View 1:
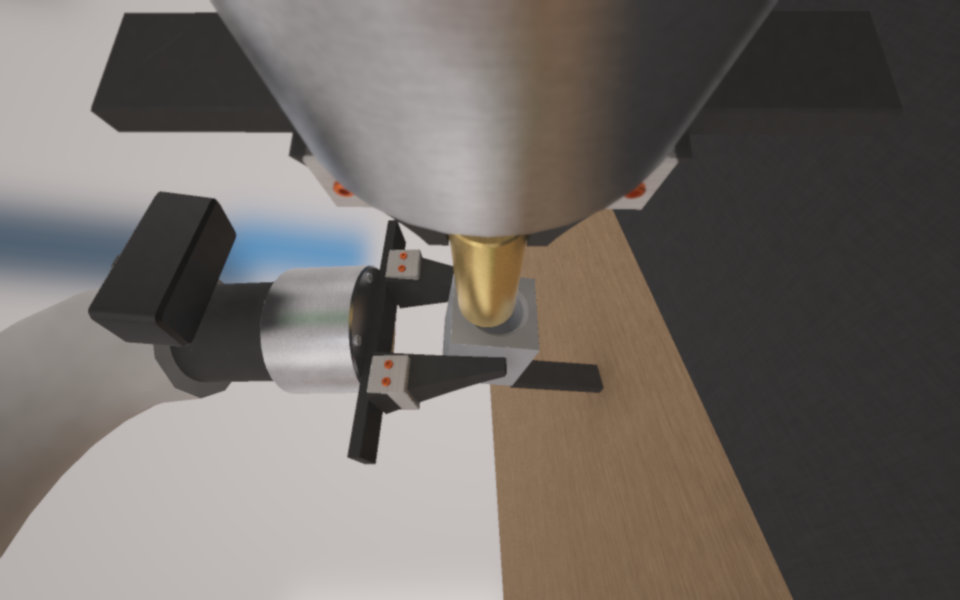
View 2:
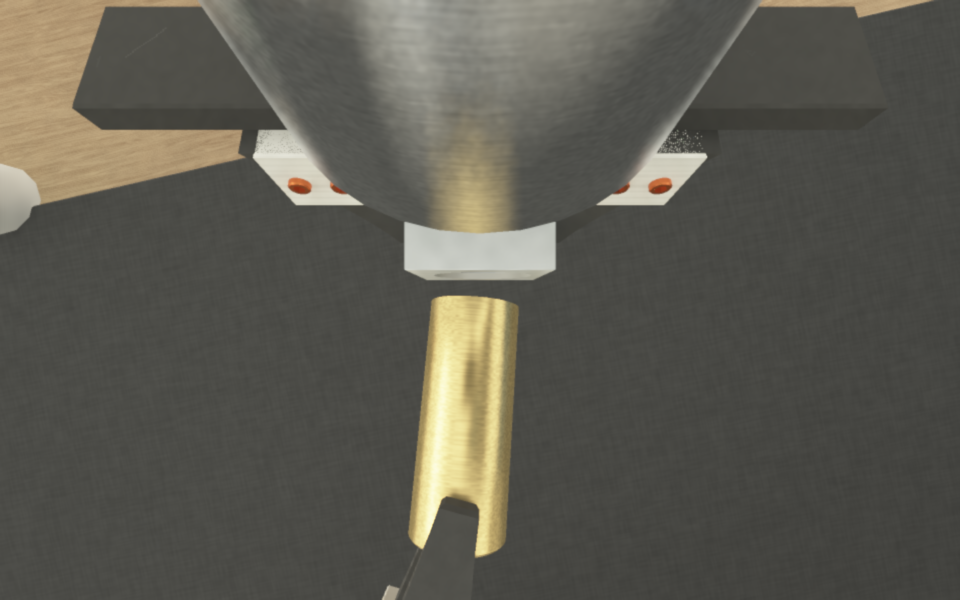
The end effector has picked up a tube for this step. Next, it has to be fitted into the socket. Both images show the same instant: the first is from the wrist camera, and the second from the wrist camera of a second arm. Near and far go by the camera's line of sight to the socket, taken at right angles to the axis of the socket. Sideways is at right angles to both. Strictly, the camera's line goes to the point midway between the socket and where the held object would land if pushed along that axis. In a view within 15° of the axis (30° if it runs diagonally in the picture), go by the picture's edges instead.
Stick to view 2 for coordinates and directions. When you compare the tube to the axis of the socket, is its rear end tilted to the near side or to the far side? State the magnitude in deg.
10° to the near side

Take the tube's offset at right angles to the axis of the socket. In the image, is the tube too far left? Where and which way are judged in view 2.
Yes

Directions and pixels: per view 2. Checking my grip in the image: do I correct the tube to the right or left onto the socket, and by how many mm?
Right, 2 mm

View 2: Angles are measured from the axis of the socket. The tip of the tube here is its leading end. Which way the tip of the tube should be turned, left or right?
It should be turned to the left.

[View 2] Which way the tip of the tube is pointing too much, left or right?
It points too much to the right.

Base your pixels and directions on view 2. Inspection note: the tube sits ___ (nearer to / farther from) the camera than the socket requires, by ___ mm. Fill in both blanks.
Nearer to, 7 mm

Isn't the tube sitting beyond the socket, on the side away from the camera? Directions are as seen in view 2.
No
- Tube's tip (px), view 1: (487, 300)
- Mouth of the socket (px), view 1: (497, 307)
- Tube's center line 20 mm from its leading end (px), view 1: (487, 279)
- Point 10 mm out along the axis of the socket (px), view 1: (502, 296)
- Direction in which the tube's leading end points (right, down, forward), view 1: [0.01, 0.44, 0.90]
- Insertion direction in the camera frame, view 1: [-0.17, 0.49, 0.85]
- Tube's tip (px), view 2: (475, 305)
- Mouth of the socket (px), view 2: (482, 275)
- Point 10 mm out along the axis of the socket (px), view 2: (482, 307)
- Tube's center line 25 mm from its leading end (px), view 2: (468, 391)
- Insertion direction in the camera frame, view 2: [0.00, -1.00, 0.01]
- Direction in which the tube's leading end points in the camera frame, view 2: [0.07, -0.98, 0.19]
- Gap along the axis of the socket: 9 mm
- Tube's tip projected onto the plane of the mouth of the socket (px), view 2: (475, 274)
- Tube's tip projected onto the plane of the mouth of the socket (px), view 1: (483, 310)

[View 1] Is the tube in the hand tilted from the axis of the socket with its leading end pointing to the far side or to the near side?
Far side

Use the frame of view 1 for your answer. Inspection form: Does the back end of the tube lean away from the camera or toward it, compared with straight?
The back end leans 8° toward the camera.

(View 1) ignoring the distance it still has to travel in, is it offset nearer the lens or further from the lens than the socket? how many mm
nearer the lens, 4 mm

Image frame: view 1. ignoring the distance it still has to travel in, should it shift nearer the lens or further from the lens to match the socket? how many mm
further from the lens, 4 mm
